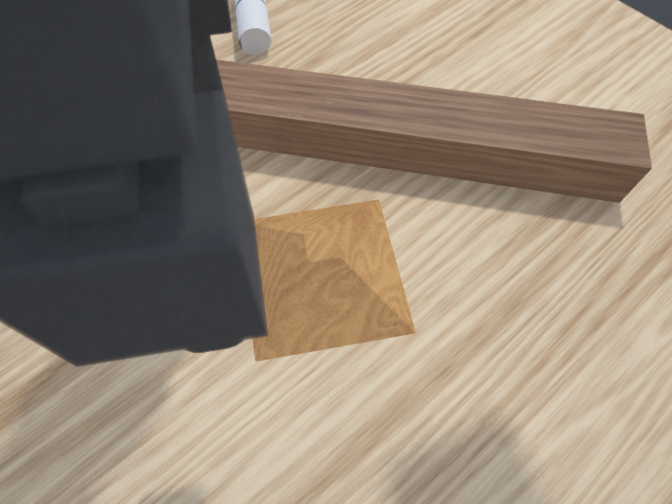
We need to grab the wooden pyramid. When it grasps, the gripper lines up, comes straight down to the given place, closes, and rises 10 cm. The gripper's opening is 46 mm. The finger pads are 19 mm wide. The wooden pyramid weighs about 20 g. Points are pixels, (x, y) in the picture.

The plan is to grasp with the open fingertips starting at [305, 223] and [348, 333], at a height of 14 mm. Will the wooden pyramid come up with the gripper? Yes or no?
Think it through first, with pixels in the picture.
Way in: a finger hits the wooden pyramid at [281, 229].
Answer: No
